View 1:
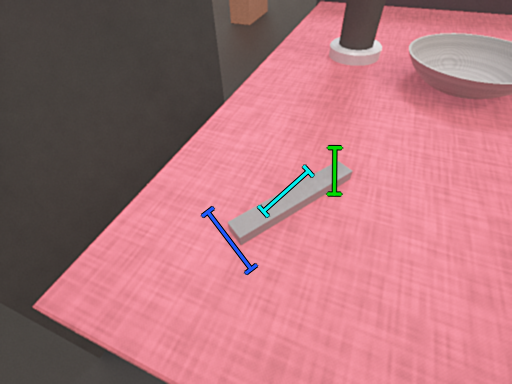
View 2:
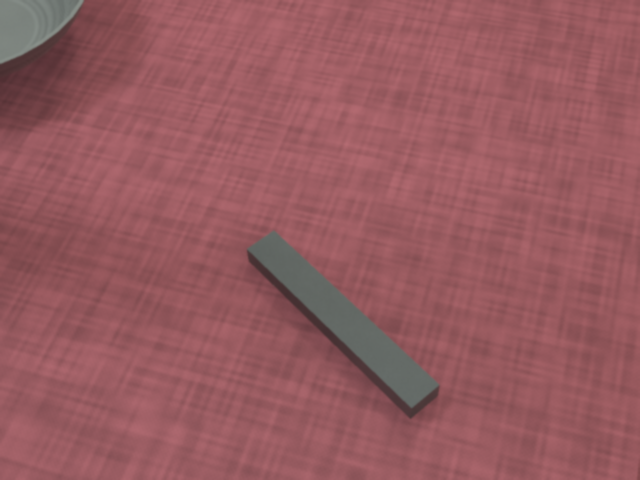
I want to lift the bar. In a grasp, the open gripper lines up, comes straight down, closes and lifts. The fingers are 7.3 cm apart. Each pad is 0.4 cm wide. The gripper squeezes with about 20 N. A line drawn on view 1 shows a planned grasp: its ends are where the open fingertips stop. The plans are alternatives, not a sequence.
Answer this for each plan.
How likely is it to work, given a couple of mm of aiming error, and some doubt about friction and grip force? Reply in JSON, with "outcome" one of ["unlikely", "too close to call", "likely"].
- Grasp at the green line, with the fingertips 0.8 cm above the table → {"outcome": "unlikely"}
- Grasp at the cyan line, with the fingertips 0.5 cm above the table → {"outcome": "unlikely"}
